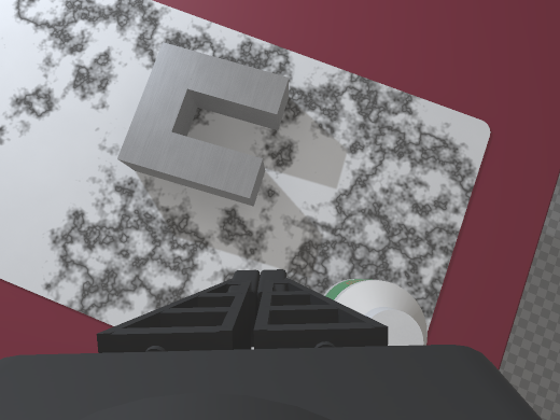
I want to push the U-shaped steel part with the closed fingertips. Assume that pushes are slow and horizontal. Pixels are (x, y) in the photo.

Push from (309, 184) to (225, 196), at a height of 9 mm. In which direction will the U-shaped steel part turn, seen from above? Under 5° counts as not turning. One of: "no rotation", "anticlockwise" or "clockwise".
clockwise

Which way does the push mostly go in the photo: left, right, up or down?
left
